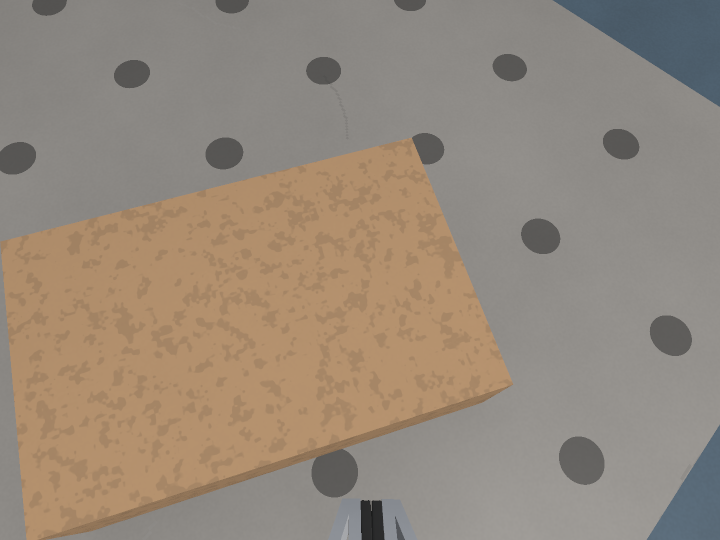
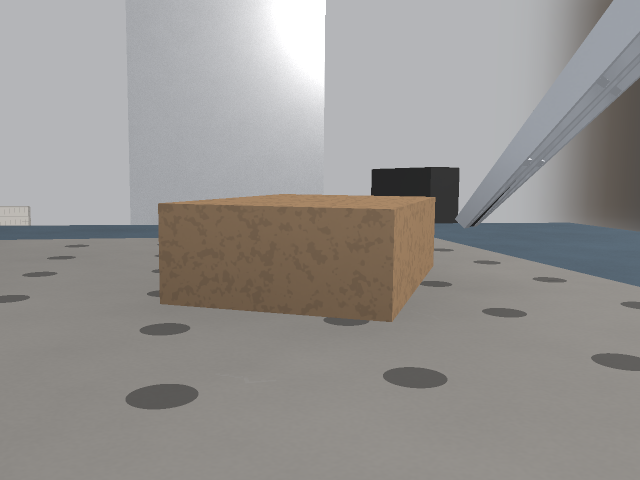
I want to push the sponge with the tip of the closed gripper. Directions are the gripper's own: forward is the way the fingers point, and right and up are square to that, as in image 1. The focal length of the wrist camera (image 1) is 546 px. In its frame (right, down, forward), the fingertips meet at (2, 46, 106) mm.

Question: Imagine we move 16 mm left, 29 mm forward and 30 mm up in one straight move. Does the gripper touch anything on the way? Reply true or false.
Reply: true
